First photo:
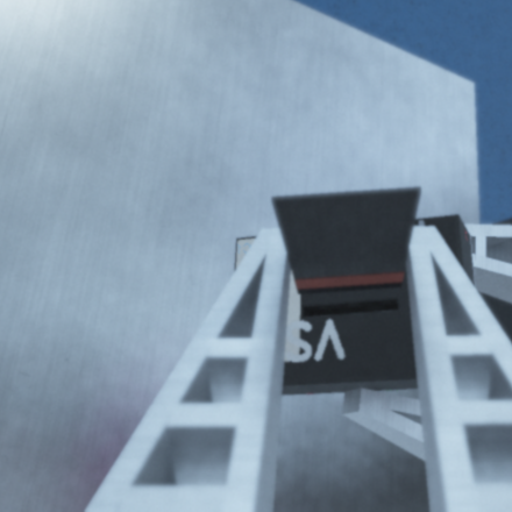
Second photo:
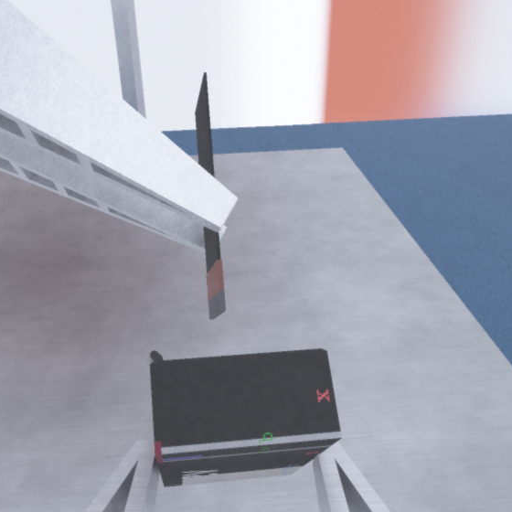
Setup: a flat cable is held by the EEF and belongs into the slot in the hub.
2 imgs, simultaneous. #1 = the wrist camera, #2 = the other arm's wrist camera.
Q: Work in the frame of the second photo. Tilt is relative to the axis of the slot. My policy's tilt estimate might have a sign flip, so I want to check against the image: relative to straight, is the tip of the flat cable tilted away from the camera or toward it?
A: The tip is tilted away from the camera.
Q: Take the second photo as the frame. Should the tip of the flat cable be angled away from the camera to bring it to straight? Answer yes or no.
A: no
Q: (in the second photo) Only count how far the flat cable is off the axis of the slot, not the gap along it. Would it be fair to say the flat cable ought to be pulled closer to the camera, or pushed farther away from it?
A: pushed
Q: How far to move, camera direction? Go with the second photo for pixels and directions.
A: 5 mm away from the camera.
